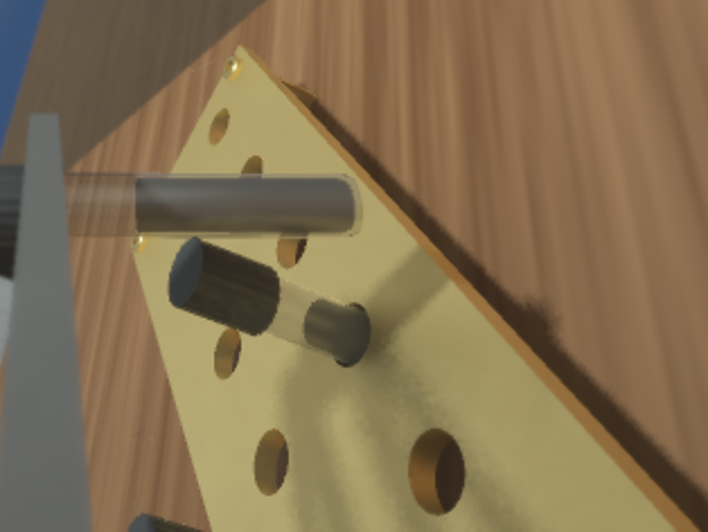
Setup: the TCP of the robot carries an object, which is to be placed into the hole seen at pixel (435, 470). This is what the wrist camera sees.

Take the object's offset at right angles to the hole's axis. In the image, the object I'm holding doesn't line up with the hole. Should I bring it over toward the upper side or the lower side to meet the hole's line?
lower

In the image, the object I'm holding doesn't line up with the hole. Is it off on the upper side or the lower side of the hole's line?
upper

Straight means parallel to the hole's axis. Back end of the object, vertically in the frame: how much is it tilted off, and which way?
20°, down

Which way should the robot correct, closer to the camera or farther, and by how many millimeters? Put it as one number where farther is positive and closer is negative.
-5.3 mm

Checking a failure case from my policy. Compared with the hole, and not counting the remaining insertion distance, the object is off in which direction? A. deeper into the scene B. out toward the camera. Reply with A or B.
A

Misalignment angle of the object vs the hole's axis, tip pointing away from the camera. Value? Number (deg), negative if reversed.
-14

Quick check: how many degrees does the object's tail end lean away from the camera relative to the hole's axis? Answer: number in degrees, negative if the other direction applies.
14
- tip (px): (352, 205)
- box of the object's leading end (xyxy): [342, 177, 362, 234]
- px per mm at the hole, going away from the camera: 6.1

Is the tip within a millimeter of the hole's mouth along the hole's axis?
no
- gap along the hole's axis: 18.4 mm
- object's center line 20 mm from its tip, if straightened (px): (230, 155)
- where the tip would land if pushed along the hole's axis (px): (457, 249)
